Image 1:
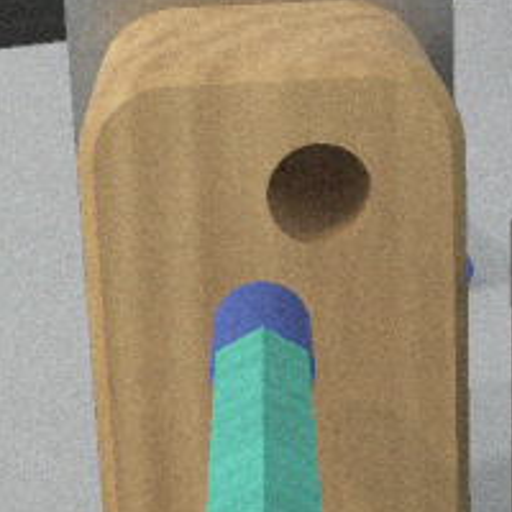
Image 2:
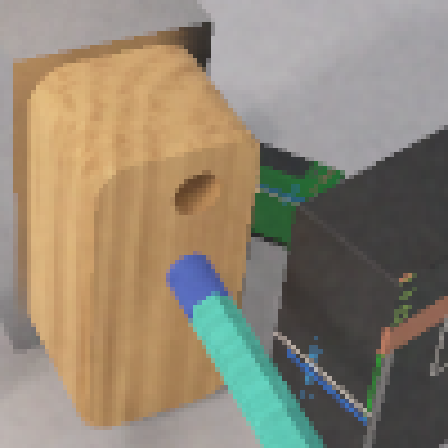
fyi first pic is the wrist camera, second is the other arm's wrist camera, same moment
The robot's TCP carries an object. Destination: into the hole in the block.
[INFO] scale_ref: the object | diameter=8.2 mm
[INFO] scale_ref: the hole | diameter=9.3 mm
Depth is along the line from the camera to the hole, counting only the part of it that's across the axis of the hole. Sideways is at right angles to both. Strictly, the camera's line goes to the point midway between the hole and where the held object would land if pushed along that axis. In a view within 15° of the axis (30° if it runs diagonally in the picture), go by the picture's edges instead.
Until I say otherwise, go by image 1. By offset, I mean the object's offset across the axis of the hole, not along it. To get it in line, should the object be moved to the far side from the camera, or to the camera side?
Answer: To the camera side, 7.7 mm.

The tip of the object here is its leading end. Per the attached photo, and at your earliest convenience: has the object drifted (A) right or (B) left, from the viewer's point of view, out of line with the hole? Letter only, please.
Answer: B

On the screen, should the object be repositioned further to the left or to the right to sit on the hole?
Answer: It should be repositioned further to the right.
